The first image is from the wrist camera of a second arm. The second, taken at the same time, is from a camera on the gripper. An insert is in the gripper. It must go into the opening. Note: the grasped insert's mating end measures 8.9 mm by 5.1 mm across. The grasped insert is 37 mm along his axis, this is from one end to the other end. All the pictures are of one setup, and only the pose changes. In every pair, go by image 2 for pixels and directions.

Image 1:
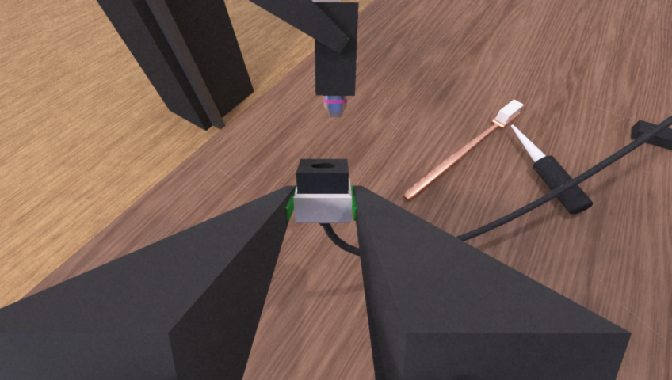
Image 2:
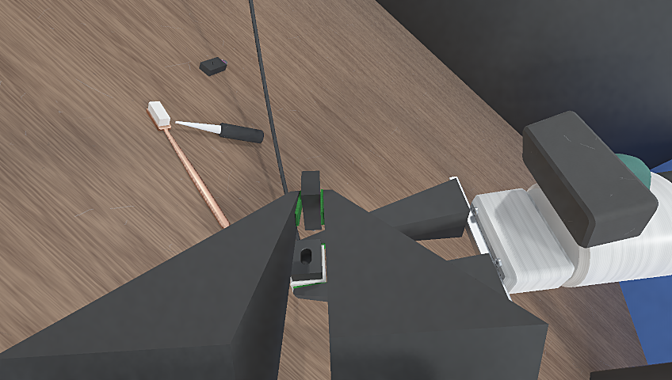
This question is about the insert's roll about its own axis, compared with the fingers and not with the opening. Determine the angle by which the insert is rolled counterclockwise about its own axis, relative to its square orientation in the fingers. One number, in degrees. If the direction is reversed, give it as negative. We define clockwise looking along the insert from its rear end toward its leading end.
0

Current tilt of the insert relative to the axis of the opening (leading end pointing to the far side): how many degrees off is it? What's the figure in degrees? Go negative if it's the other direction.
0

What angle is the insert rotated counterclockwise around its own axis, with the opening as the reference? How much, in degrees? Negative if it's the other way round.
0

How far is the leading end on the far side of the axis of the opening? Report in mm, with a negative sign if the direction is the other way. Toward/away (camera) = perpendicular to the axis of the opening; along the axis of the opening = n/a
+4

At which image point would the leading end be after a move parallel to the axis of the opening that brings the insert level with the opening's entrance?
x=316, y=247

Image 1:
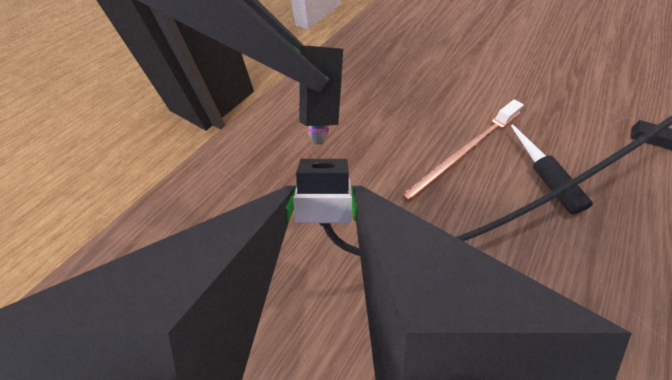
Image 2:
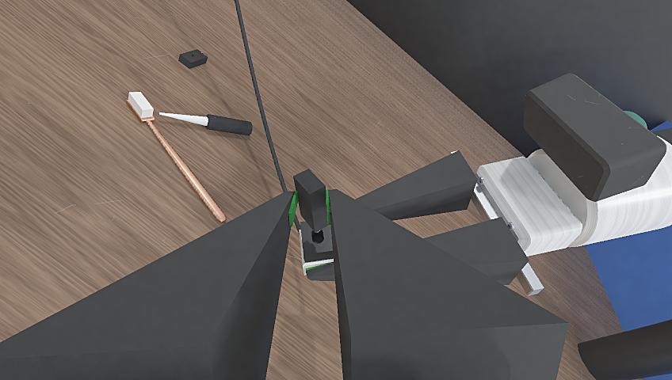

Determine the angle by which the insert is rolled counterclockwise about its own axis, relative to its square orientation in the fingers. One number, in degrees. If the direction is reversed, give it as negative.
+32

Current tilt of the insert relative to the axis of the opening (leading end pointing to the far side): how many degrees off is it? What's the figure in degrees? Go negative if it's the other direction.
-3

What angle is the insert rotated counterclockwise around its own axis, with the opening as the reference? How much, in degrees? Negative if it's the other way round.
+26

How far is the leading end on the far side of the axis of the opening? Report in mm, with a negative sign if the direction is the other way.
-2

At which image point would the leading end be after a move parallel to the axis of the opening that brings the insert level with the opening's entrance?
x=316, y=238

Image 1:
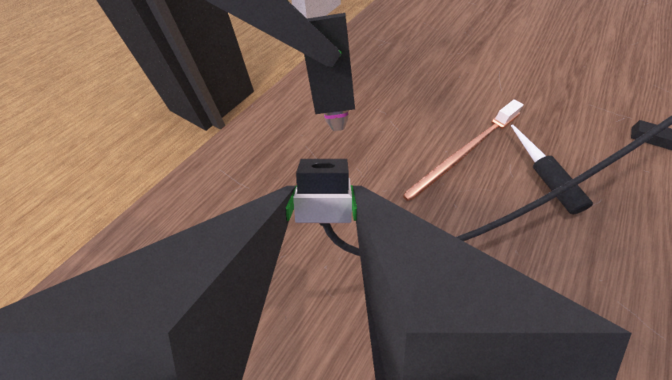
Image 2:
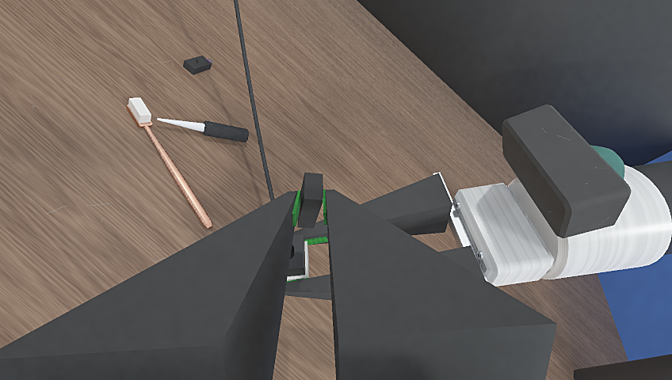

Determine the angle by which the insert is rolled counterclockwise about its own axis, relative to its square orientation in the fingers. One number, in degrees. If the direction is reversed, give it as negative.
-1

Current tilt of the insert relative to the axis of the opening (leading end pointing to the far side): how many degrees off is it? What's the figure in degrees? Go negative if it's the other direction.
+10

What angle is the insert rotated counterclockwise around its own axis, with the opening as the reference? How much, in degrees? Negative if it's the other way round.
-2

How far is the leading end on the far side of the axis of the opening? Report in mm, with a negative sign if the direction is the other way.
+5

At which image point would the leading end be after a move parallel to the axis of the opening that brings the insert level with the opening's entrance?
x=306, y=240
